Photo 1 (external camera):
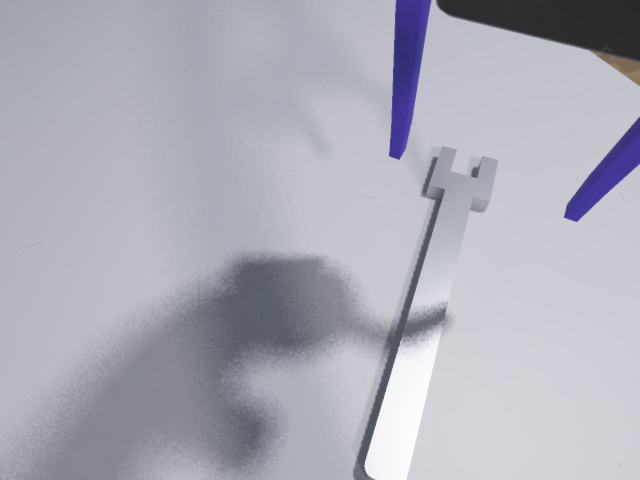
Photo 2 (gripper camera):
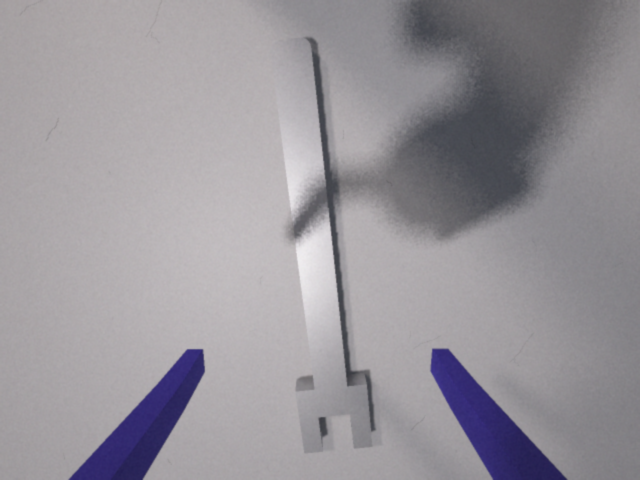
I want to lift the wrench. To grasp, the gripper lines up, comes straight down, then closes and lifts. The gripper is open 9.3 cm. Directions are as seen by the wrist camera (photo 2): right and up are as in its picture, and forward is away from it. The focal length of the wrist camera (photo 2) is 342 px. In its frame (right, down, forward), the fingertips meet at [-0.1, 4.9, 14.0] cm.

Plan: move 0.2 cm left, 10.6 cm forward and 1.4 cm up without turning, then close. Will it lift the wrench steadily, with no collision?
Yes

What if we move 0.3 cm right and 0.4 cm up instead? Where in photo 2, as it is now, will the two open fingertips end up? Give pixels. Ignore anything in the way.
[210, 349] and [437, 349]

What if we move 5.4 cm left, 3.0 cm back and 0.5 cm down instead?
[6, 408] and [295, 407]

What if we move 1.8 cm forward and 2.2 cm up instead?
[217, 298] and [418, 297]

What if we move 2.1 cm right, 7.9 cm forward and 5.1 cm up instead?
[279, 237] and [424, 237]
